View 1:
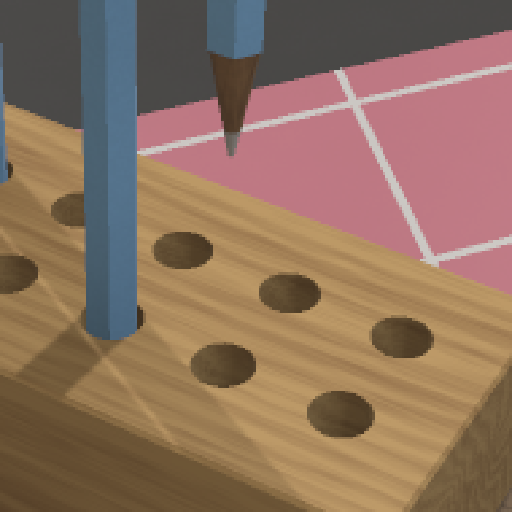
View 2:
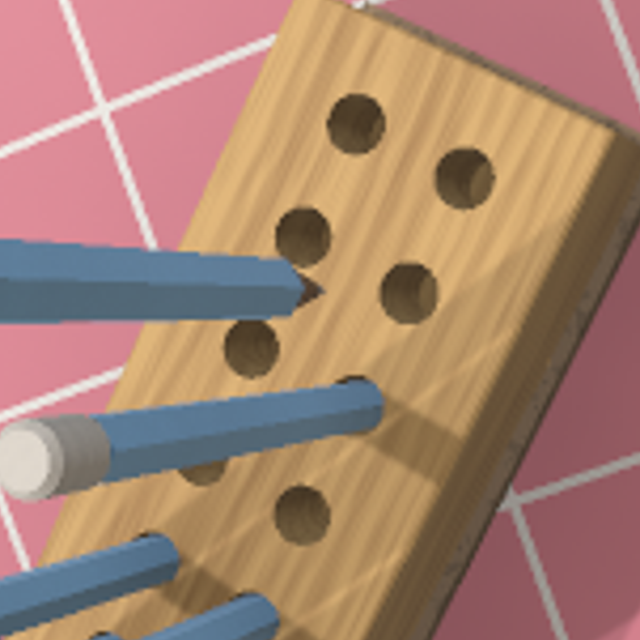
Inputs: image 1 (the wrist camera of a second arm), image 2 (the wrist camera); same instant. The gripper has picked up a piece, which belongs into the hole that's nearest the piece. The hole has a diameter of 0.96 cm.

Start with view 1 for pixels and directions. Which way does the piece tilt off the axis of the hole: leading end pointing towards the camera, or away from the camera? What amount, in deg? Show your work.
Leading end at [231, 155]
20 mm back along its center line: [235, 26]
If it were straight, that would be at [235, 26]
The difference has a component of 0.0 px away from the camera
At about 4.05 px/mm, that's 0.0 / 4.05 = 0.0 mm
Its tail end leans asin(0.0 / 20) = 0° that way
So: 0°
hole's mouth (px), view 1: [223, 364]
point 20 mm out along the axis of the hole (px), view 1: [227, 256]
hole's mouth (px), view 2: [408, 293]
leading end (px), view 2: [322, 290]
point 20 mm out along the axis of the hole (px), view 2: [367, 292]
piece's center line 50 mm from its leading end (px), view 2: [158, 286]
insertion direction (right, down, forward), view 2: [0.32, 0.00, 0.95]
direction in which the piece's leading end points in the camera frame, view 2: [0.32, 0.00, 0.95]
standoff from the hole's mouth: 36.7 mm
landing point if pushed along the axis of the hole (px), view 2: [404, 293]
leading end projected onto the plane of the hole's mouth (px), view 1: [223, 361]
